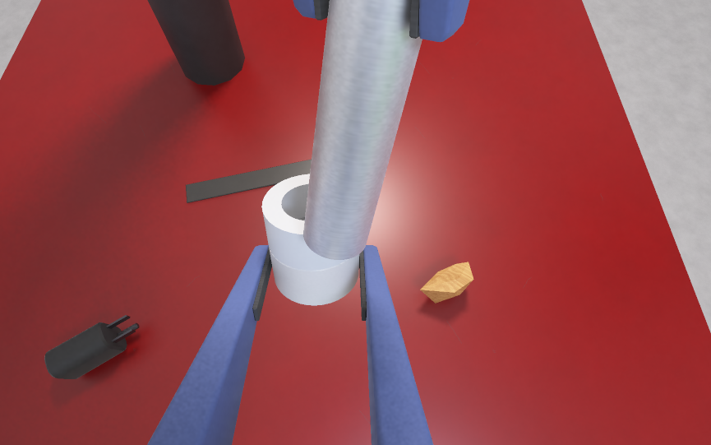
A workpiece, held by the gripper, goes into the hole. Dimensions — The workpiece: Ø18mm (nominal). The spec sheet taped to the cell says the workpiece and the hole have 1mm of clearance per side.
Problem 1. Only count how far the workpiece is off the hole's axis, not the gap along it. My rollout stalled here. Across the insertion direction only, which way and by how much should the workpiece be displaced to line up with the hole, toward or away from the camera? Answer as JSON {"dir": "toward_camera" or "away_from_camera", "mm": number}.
{"dir": "away_from_camera", "mm": 21.1}

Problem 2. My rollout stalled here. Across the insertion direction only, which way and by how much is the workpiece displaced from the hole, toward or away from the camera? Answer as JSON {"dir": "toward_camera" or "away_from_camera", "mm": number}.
{"dir": "toward_camera", "mm": 21.1}

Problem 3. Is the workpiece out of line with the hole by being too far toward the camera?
Yes

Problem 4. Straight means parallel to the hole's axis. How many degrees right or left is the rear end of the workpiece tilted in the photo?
8° right.

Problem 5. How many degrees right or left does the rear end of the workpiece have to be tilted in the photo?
8° left.

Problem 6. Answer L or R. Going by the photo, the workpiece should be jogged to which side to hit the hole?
L

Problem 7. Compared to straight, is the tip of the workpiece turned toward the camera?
No

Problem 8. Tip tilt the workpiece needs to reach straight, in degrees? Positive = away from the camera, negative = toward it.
-3°

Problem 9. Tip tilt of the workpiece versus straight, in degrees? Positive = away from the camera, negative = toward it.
+3°
